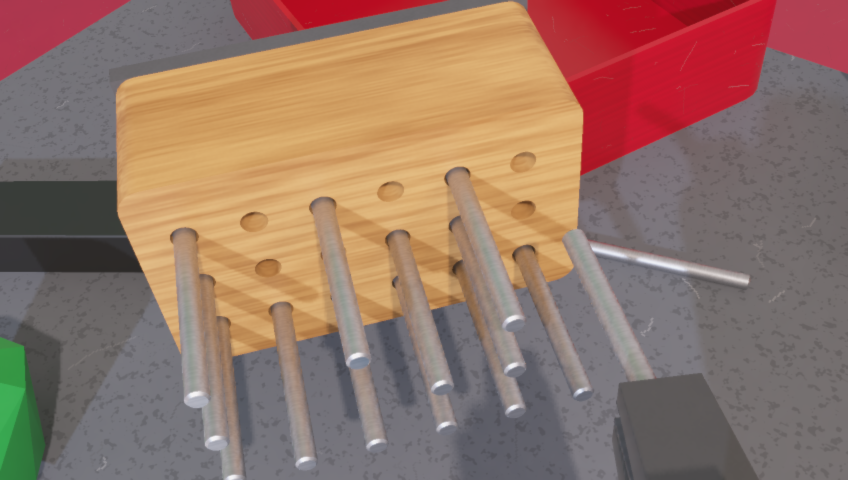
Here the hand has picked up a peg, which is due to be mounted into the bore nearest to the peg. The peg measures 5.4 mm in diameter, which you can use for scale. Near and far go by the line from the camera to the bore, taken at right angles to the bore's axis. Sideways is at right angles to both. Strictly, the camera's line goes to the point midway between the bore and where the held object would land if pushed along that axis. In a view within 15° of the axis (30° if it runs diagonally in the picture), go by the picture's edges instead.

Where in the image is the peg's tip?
x=572, y=235
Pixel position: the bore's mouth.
x=523, y=162
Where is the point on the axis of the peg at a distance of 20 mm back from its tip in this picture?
x=603, y=300
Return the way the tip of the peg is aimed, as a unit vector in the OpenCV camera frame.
[-0.23, -0.70, 0.68]
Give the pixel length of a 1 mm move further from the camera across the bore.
2.8
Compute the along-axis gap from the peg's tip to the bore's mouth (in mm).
28.9 mm
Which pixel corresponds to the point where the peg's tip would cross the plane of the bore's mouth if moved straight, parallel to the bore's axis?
x=533, y=155
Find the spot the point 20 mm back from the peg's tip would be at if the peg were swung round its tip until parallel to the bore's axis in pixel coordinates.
x=603, y=300
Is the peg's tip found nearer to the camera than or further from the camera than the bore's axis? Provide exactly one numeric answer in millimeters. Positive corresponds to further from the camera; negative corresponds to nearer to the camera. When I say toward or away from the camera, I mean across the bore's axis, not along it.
-0.5
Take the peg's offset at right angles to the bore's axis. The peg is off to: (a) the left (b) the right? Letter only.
b
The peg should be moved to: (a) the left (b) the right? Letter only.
a
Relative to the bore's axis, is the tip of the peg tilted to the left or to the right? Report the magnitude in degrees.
0 deg
